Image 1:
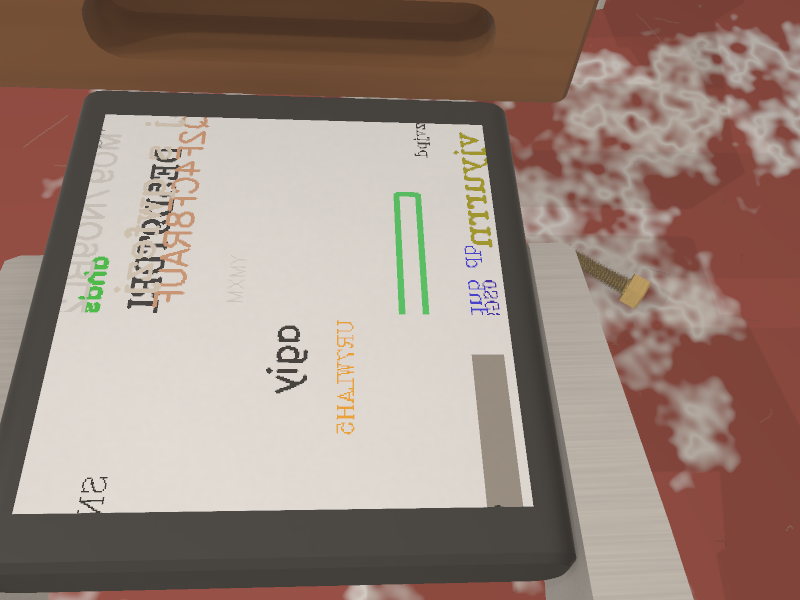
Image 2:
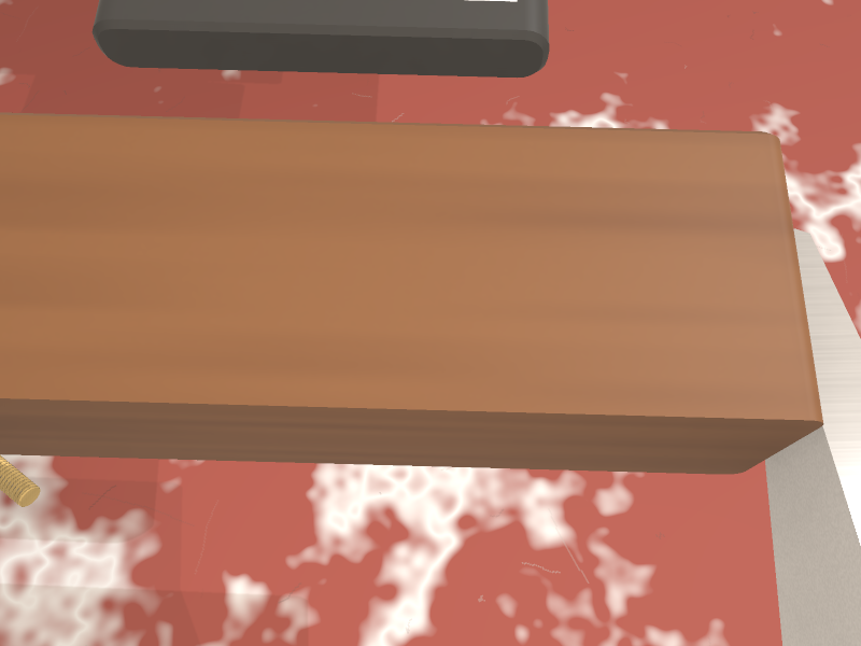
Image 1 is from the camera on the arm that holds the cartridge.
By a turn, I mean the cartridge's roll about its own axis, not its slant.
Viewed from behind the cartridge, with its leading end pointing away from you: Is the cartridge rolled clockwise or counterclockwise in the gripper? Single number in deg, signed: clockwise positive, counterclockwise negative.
4
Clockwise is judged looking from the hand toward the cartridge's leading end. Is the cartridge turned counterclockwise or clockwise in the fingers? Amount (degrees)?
4° clockwise
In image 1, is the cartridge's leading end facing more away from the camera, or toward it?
away
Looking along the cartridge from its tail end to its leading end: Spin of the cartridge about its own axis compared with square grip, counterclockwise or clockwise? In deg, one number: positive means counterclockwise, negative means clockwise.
-4
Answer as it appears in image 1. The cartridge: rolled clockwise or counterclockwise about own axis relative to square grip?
clockwise
